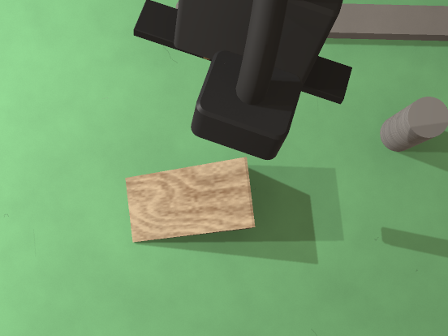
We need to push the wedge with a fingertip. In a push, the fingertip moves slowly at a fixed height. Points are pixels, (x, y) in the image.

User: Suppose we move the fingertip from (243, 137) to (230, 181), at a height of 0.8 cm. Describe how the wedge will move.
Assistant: It slides, and turns clockwise by about 15° (seen from above).
